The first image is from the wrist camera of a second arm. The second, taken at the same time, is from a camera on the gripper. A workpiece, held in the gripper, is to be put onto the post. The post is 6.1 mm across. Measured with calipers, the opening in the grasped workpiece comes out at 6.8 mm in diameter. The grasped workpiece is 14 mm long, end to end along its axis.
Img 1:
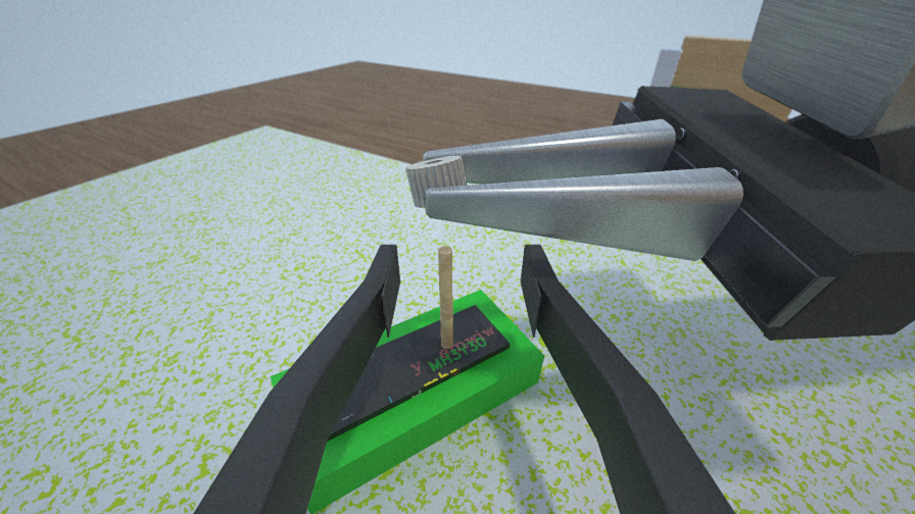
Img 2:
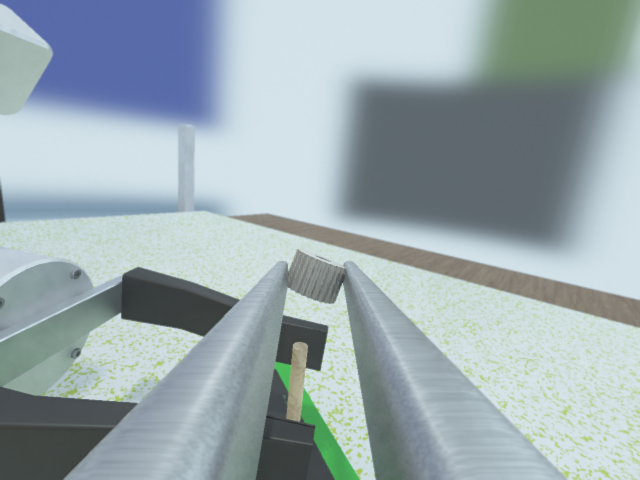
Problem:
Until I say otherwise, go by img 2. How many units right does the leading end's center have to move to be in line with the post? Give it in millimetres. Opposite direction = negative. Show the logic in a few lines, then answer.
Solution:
Leading end at (309, 292), post at (300, 346)
Gap along the axis ≈ 23.2 mm
Pushed straight on, it lands at (304, 345)
Its miss has a component of 3.8 px right
Scale that way ≈ 2.45 px/mm
Offset = 3.8 / 2.45 = 1.6 mm
=> -1.6
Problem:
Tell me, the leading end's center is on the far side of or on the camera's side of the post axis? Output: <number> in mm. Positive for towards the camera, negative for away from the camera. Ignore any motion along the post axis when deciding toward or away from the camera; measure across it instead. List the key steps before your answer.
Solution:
Img 2: leading end at (309, 292), post at (300, 346)
Img 1: leading end at (441, 199), post at (445, 250)
Let g be the gap along the axis, d the offset away from img 2's camera, and s the offset to the right in img 2
s ≈ 1.5 mm
In img 2 it looks 20.3 mm out along the axis: 0.85 g + 0.52 d = 20.3
In img 1 it looks -1.1 mm across the axis (right is positive): -1.0 d - 0.05 s = -1.1
Solving: g = 23.3 mm, d = 1.0 mm
=> -1.0
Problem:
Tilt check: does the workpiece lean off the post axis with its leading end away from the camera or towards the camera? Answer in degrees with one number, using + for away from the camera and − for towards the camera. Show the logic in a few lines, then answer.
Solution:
If it were straight, the workpiece would be seen about 68° from end-on
It's seen about 79° from end-on
Its top leans 79 - 68 = 11° away from the camera, so its leading end points towards the camera
=> -11
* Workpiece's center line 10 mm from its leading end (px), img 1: (435, 173)
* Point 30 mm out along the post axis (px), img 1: (443, 185)
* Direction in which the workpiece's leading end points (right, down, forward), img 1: [0.19, 0.91, 0.38]
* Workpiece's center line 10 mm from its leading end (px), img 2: (318, 268)
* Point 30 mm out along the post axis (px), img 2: (307, 276)
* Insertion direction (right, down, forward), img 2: [-0.10, 0.97, 0.23]
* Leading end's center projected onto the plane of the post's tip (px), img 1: (442, 248)
